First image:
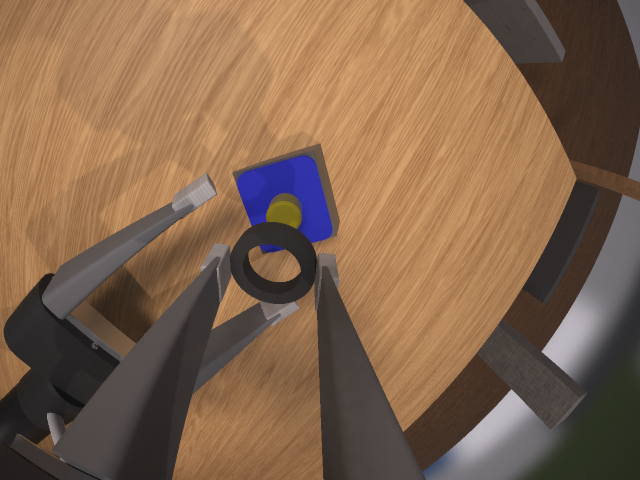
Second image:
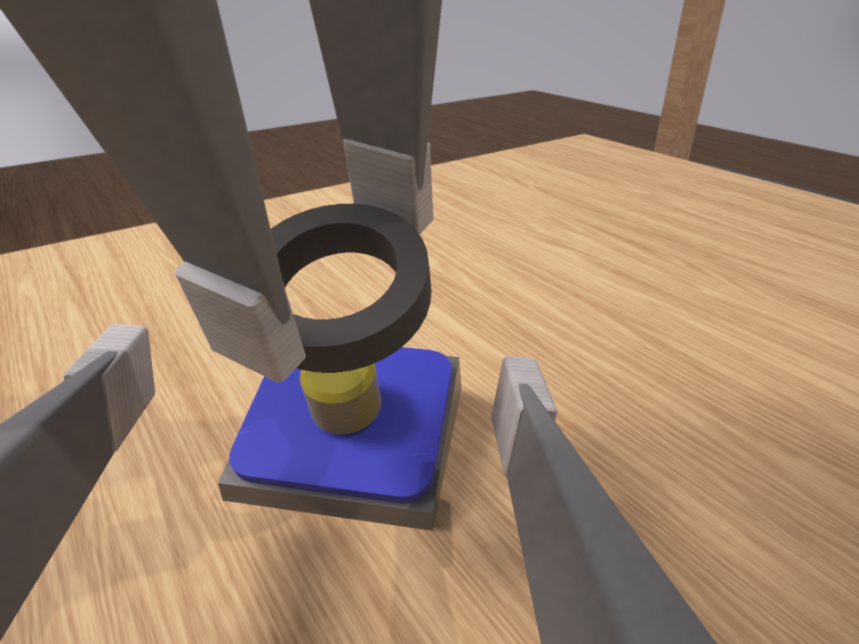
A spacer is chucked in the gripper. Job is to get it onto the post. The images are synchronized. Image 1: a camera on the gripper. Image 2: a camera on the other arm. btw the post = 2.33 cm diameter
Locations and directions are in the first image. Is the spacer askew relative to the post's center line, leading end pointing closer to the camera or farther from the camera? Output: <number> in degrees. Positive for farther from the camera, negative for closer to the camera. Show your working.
If it were straight, the spacer would be seen about 31° from end-on
It's seen about 35° from end-on
Its tail end leans 35 - 31 = 4° farther from the camera, so its leading end points closer to the camera
Final answer: -4

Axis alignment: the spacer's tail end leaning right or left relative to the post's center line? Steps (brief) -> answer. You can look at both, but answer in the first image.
Leading end at (275, 259)
10 mm back along its center line: (271, 269)
If it were straight, that would be at (273, 269)
The difference has a component of 1.9 px left
At about 1.92 px/mm, that's 1.9 / 1.92 = 1.0 mm
Its tail end leans asin(1.0 / 10) = 6° that way, so its leading end points right
Final answer: Left

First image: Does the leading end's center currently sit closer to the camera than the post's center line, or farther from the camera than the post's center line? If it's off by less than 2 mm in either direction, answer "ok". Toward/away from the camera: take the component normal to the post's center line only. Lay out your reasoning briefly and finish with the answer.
The first image: leading end at (275, 259), post at (283, 219)
The second image: leading end at (341, 296), post at (336, 368)
Let g be the gap along the axis, d the offset away from the first image's camera, and s the offset to the right in the first image
s ≈ -0.1 mm
In the first image it looks 22.6 mm out along the axis: 0.39 g + 0.92 d = 22.6
In the second image it looks 17.2 mm out along the axis: 0.65 g - 0.61 d + 0.44 s = 17.2
Solving: g = 35.5 mm, d = 9.5 mm
Final answer: Farther

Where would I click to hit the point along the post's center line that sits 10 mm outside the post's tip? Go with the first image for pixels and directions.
(282, 225)

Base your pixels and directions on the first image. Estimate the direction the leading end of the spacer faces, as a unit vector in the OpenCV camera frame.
[0.07, -0.47, 0.88]

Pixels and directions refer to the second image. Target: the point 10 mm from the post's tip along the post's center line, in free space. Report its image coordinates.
(331, 346)

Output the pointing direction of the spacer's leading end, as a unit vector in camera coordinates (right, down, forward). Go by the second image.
[0.07, 0.61, 0.79]

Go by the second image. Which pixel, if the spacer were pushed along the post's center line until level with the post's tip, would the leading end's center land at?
(359, 382)

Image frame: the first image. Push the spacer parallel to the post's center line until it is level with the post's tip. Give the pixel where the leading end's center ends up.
(280, 232)
